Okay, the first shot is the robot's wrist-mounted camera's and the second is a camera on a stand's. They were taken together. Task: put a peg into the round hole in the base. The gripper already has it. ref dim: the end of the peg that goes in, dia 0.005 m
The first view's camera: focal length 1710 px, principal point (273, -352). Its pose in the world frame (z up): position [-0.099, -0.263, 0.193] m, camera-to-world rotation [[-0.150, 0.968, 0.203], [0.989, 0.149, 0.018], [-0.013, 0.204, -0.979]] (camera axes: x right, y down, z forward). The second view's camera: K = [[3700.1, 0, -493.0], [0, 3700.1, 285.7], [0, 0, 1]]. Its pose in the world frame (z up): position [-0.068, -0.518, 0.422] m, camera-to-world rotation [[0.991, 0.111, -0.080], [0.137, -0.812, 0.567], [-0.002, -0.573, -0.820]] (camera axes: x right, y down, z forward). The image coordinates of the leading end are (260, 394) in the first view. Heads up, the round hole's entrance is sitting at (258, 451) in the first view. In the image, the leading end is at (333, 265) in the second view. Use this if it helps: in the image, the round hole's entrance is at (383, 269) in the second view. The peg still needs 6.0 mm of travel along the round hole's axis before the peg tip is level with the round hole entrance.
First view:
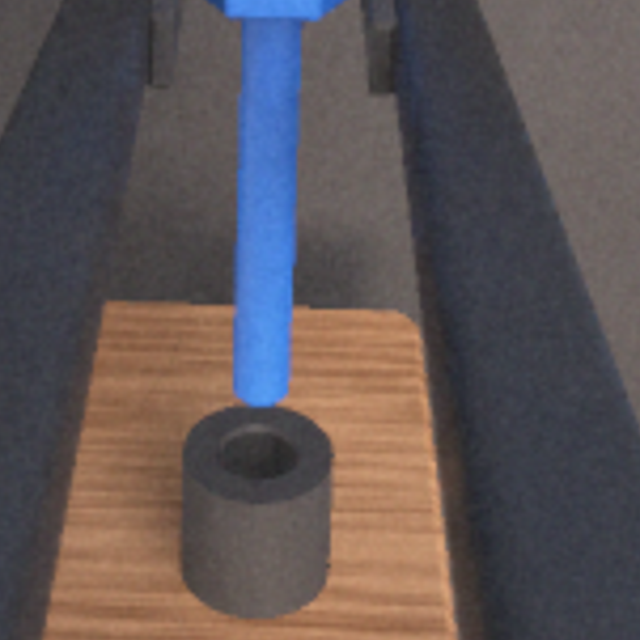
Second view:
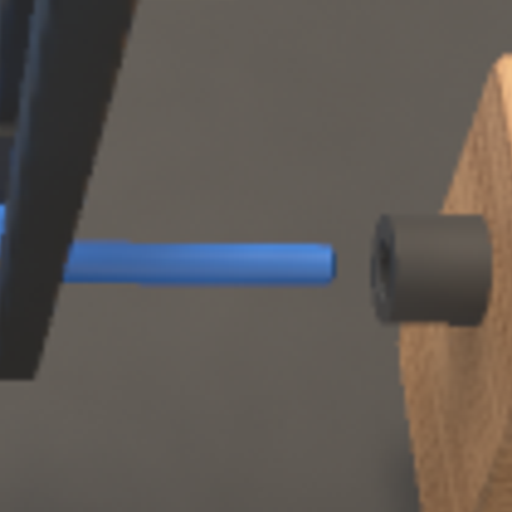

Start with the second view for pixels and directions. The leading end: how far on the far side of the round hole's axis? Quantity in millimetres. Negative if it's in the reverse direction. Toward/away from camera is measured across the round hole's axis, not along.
0
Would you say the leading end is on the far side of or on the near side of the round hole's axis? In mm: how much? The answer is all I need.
0 mm
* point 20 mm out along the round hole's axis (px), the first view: (264, 246)
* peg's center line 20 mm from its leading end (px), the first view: (267, 185)
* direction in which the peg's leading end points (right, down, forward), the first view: [-0.03, 0.98, 0.20]
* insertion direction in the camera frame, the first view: [-0.03, 0.98, 0.20]
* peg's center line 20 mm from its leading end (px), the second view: (166, 263)
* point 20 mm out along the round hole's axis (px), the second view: (216, 266)
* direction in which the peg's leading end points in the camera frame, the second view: [1.00, 0.01, -0.01]
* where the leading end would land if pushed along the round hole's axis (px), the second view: (384, 266)
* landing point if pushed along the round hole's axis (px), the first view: (258, 455)
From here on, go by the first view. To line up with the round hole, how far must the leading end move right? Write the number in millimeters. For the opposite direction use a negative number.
0
